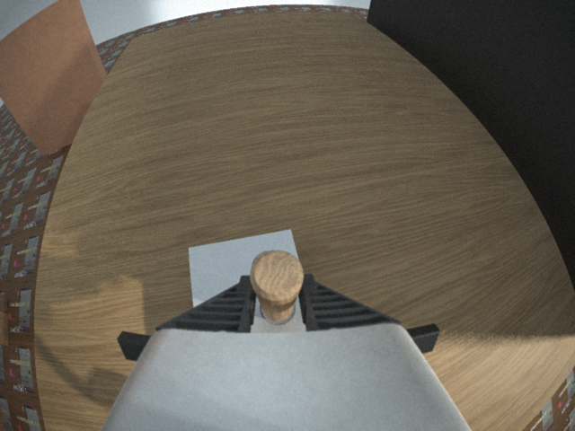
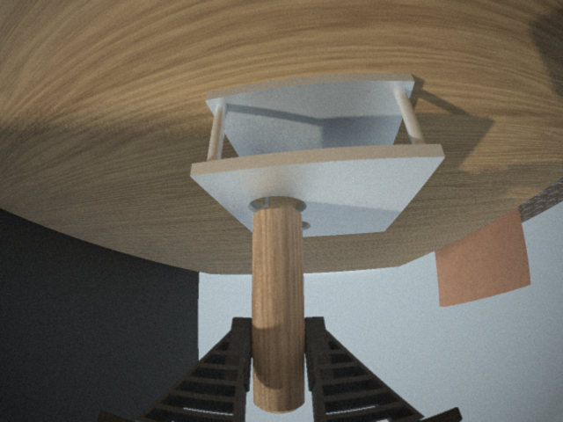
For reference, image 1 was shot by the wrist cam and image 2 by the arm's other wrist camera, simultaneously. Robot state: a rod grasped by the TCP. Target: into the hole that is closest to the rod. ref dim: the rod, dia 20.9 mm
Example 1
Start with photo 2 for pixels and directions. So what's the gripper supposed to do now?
It's lined up and straight, so push it straight in.
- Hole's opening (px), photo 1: [277, 307]
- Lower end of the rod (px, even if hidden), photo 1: [277, 306]
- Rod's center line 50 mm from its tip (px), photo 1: [277, 291]
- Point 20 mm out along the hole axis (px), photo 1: [277, 302]
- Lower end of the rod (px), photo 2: [277, 212]
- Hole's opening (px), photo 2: [277, 207]
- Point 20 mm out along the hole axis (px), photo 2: [277, 253]
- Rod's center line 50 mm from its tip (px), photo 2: [278, 331]
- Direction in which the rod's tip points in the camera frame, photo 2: [-0.01, -0.94, 0.33]
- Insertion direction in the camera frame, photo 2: [-0.01, -0.94, 0.33]
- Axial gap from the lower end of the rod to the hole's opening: 2.0 mm
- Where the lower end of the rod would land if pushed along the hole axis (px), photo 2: [277, 207]
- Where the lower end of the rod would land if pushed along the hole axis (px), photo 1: [277, 307]
